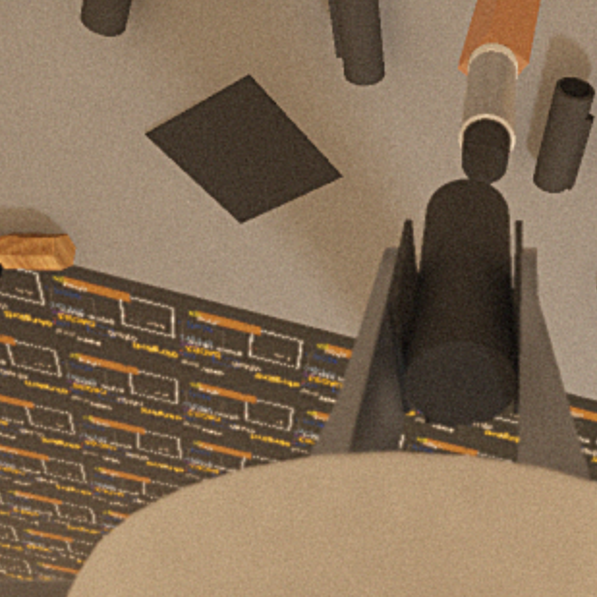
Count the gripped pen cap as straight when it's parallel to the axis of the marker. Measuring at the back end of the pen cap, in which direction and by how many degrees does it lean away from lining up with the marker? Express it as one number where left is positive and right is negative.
-2°

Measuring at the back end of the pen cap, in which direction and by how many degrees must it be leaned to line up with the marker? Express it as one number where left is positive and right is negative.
+2°

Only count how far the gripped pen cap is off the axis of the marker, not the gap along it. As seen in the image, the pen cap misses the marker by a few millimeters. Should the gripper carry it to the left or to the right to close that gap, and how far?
To the right, 2 mm

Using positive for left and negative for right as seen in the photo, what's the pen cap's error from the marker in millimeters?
+2 mm

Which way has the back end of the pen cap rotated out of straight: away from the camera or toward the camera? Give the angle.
Toward the camera, 5°

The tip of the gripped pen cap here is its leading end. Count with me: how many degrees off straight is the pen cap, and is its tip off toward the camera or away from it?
5 degrees, away from the camera.

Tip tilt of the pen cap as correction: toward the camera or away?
As correction, the tip should be tilted 5° toward the camera.
